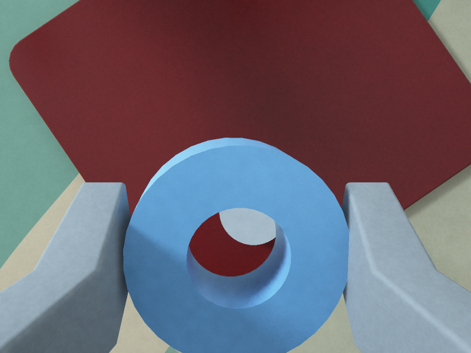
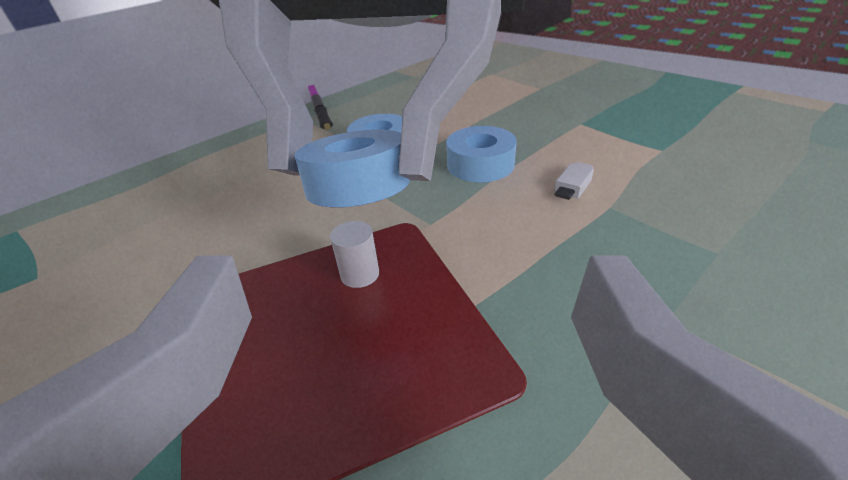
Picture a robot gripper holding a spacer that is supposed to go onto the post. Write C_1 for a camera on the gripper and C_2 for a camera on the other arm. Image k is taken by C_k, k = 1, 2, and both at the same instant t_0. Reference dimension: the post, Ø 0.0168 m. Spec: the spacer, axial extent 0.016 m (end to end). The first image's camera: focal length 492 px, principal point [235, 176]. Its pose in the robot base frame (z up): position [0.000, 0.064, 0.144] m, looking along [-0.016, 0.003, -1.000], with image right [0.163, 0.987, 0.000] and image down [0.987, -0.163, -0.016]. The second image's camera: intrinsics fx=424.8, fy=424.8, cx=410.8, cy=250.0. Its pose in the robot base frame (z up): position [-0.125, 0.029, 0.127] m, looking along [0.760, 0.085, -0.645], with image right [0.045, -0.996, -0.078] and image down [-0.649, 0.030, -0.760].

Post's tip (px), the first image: [253, 210]
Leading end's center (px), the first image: [231, 234]
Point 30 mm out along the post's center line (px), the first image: [259, 219]
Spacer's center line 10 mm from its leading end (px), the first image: [236, 249]
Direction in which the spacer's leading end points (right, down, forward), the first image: [-0.09, -0.16, 0.98]
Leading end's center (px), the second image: [358, 185]
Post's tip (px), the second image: [351, 233]
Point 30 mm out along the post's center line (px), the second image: [336, 166]
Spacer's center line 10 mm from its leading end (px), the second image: [353, 159]
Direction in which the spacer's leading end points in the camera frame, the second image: [0.12, 0.87, 0.48]
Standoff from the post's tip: 20.0 mm
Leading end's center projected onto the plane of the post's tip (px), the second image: [366, 228]
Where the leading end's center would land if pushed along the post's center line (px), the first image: [232, 225]

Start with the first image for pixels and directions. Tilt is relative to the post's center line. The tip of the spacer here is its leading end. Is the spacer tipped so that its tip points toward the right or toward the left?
Its tip points toward the left.

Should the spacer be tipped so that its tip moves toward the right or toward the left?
Its tip should move toward the right.

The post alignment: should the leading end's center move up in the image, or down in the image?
Up

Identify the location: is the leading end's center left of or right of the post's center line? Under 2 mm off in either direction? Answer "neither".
Left

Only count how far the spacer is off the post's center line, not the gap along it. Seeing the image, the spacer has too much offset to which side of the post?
The left

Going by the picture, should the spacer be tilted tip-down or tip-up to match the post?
tip-down

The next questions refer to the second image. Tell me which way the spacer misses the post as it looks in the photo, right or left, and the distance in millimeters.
Right, 6.2 millimeters
